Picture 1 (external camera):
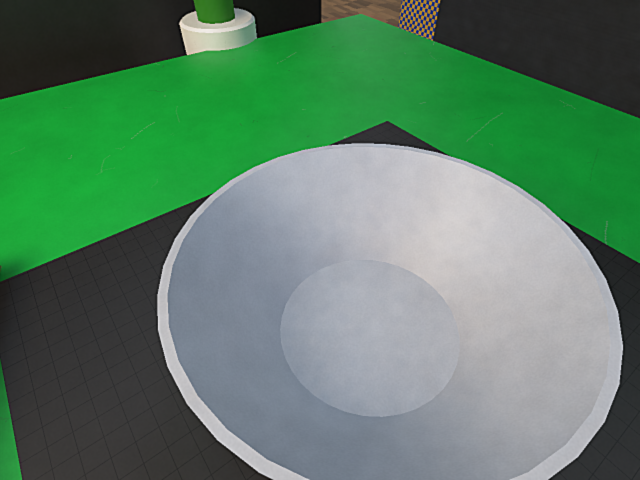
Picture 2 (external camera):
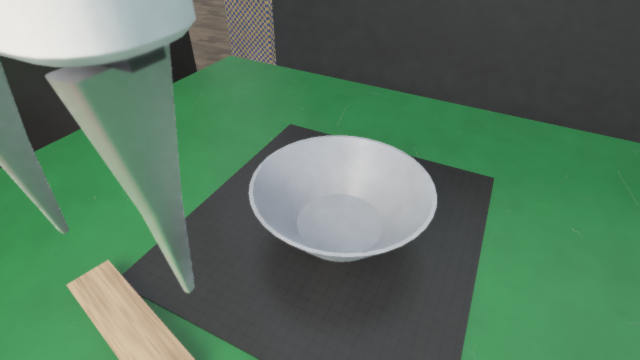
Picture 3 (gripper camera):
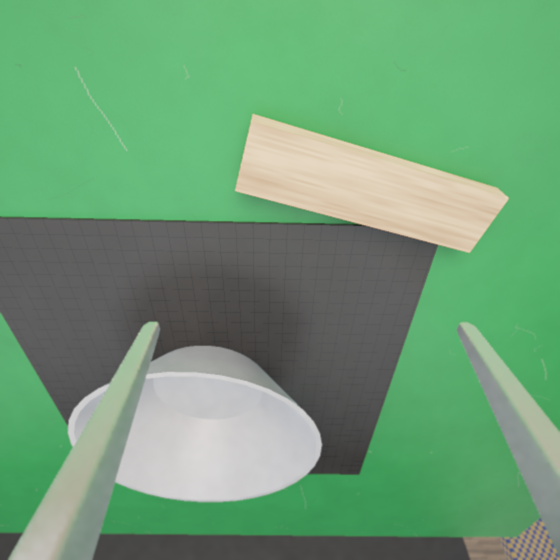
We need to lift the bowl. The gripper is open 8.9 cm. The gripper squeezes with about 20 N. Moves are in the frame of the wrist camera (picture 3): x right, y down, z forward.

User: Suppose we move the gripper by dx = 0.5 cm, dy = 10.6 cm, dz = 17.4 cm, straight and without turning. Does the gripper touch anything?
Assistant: No

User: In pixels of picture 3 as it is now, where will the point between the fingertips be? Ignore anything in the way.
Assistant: [297, 437]

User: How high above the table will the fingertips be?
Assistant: 3.1 cm

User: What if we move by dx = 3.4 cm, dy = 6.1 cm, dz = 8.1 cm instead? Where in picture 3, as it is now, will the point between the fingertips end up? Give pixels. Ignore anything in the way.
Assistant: [362, 425]

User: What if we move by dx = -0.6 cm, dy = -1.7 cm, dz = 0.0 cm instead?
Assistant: [289, 269]
